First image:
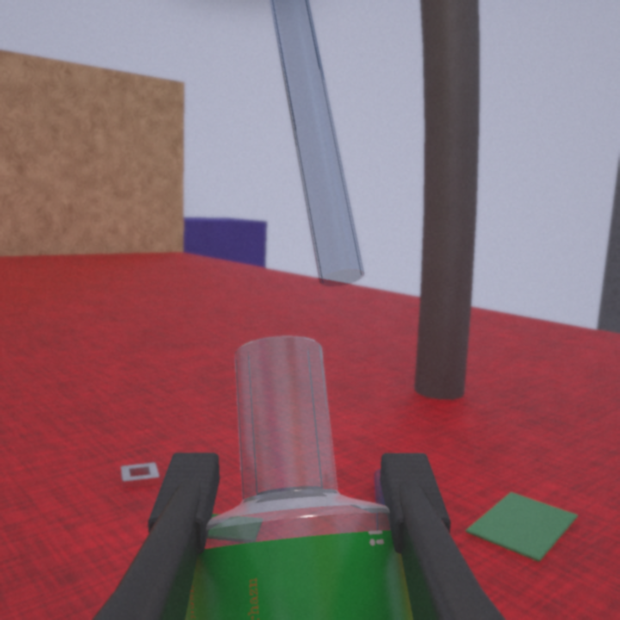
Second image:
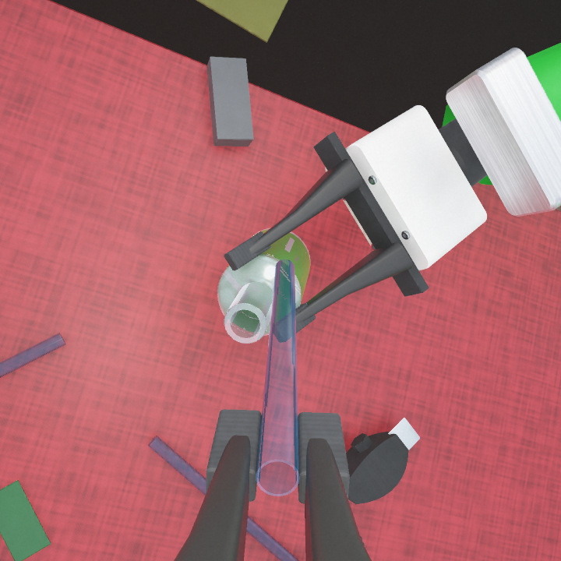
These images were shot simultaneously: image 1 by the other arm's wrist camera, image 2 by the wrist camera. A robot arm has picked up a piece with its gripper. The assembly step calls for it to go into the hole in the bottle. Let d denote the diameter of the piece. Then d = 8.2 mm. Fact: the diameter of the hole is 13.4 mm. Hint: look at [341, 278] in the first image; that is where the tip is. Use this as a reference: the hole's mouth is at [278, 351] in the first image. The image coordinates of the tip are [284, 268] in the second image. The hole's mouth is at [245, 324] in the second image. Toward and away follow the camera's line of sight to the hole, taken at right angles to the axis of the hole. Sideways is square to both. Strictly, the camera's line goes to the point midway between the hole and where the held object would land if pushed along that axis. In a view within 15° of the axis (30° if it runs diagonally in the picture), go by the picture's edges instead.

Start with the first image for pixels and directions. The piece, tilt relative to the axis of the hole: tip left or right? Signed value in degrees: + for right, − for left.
+3

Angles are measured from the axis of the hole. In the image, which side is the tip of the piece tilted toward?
Right

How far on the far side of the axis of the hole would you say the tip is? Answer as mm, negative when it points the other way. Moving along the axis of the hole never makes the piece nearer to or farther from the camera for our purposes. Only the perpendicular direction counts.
-29

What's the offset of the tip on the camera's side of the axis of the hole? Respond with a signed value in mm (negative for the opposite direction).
+29

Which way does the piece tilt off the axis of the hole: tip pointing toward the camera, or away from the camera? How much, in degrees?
Away, 5°

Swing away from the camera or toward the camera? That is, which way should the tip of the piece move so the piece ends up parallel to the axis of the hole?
Toward
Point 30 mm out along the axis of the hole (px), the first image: [268, 233]
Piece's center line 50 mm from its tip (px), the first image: [298, 51]
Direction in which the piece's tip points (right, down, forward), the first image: [0.16, 0.94, -0.31]
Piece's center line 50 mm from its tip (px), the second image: [283, 311]
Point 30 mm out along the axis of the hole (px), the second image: [230, 353]
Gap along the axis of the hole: 2 mm
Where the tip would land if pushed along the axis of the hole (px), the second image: [285, 266]
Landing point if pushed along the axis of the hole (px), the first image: [343, 289]

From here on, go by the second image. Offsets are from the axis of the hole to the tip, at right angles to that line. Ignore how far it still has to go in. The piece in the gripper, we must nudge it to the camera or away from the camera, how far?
Away from the camera, 32 mm.
